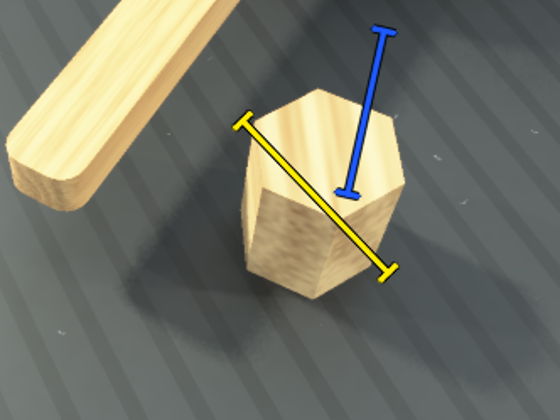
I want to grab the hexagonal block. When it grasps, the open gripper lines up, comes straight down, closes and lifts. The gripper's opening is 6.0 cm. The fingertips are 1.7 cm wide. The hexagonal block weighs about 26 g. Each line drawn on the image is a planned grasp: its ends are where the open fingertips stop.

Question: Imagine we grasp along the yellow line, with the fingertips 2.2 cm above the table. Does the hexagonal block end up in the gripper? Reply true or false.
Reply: true
